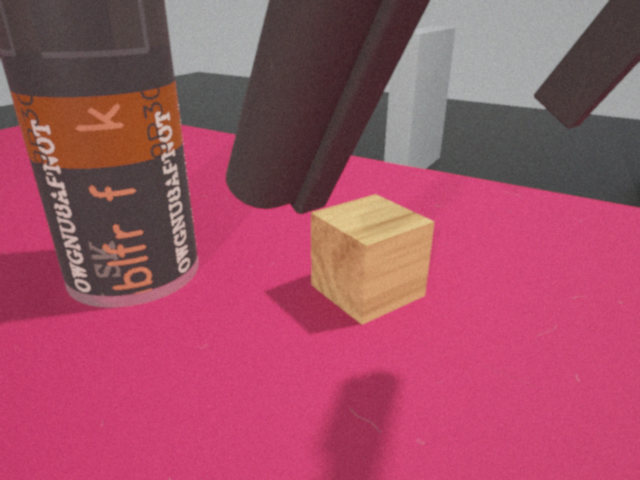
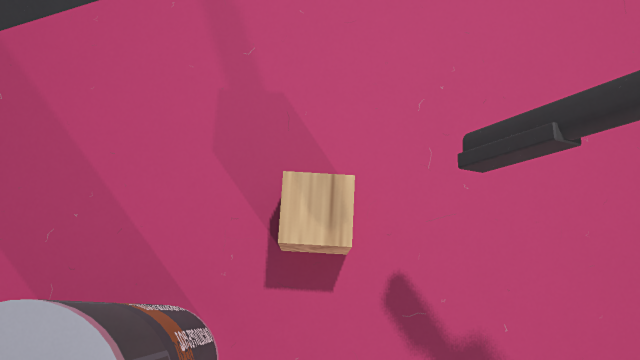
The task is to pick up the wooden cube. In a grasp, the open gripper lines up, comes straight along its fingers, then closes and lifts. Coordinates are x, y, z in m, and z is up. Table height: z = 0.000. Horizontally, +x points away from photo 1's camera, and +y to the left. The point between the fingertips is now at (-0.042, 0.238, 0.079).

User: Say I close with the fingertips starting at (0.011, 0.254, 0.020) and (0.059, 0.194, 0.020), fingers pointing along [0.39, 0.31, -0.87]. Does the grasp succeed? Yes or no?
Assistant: No
